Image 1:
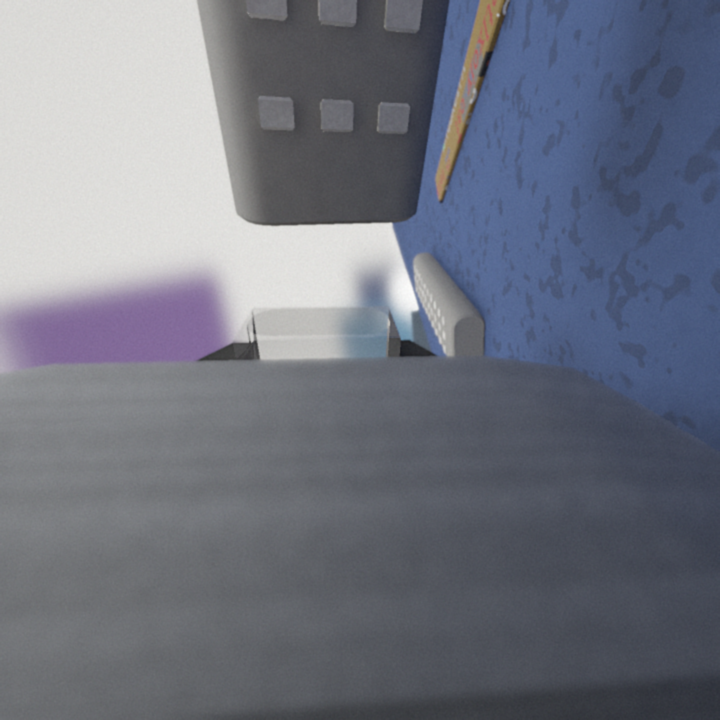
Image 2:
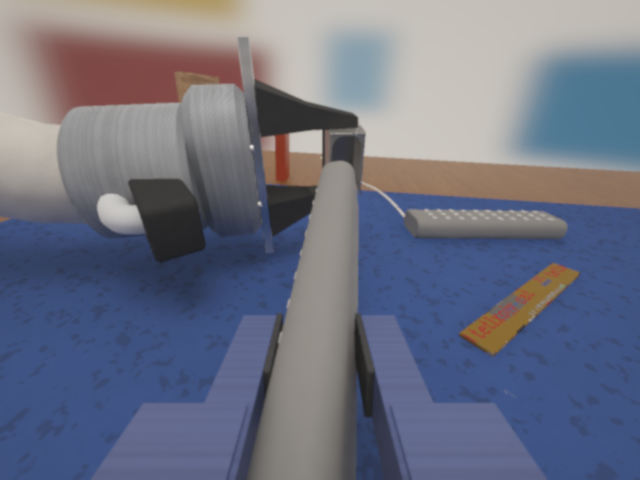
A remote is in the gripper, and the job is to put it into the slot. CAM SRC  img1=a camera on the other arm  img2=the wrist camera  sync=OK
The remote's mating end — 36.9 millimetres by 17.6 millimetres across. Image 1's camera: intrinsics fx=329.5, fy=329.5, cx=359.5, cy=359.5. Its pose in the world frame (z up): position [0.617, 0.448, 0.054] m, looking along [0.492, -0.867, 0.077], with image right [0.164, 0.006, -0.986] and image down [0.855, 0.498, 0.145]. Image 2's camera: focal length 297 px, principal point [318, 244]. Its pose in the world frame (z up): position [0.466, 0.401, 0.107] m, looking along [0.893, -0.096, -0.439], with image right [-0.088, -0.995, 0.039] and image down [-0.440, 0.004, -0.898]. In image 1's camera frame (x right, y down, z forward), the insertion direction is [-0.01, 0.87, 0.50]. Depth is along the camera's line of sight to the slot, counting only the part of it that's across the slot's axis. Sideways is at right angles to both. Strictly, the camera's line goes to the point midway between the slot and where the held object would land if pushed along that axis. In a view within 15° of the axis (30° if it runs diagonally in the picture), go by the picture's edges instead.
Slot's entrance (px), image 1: [319, 320]
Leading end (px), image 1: [328, 212]
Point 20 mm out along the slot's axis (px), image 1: [315, 243]
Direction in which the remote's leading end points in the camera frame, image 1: [-0.05, 0.76, 0.65]
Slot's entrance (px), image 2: [346, 166]
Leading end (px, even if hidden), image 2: [340, 192]
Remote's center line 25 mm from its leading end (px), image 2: [337, 217]
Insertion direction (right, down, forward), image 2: [-0.08, -0.59, 0.80]
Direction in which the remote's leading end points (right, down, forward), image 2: [0.11, -0.61, 0.78]
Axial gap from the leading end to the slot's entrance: 28 mm
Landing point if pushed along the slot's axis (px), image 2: [334, 172]
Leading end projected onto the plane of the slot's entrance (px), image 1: [332, 331]

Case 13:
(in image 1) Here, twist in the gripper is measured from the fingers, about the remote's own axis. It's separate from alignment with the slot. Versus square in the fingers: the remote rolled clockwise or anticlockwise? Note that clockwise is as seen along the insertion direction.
Anticlockwise

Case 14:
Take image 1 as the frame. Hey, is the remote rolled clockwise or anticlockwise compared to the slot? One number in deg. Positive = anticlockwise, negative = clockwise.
10

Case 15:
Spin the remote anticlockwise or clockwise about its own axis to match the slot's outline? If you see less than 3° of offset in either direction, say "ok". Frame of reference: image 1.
Clockwise

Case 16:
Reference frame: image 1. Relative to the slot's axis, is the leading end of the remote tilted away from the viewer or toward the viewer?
Away

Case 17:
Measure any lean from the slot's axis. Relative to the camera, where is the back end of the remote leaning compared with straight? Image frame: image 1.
Toward the camera

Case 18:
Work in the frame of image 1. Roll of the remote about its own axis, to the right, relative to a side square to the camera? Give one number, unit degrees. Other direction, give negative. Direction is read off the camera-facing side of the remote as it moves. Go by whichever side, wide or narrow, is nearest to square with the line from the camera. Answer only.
9

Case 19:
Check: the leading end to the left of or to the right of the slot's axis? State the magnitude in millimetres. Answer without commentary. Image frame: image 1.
3 mm right

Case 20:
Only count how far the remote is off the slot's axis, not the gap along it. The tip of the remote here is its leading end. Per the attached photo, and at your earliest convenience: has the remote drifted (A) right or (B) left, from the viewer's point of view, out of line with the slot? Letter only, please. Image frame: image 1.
A

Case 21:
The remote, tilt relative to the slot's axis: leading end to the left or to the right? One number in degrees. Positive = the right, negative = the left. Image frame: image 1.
-1

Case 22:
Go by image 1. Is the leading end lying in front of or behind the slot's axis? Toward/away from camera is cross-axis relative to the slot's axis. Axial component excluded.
In front

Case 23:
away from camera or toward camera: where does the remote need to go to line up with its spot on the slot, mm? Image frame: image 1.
away from camera, 7 mm
